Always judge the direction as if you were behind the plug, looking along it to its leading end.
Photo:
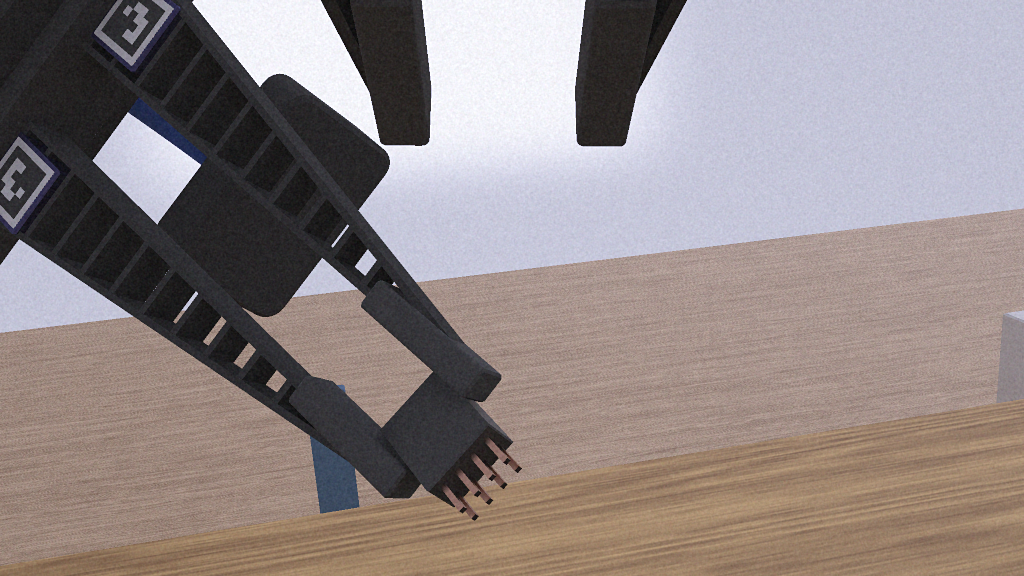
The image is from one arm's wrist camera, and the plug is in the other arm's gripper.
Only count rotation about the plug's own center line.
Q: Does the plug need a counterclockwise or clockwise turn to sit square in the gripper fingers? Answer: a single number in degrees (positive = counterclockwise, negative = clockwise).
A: -7
